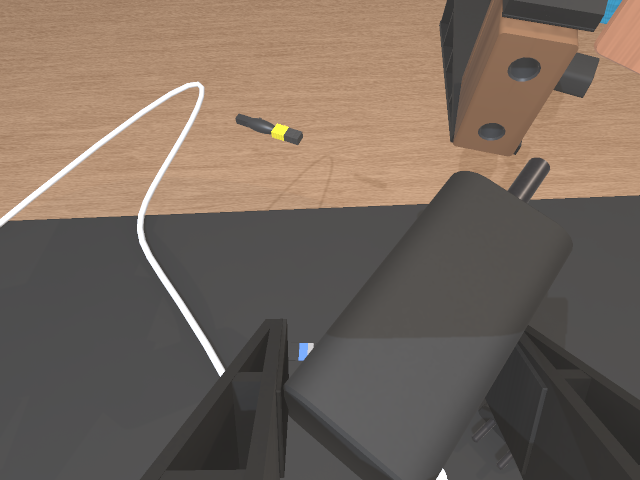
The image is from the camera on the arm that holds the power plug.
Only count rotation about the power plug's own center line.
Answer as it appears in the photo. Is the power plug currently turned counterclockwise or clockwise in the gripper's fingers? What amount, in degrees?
clockwise, 4 degrees
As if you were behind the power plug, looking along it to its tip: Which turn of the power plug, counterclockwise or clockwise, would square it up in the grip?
counterclockwise
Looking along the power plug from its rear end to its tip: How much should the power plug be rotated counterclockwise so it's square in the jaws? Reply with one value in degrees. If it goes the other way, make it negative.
4
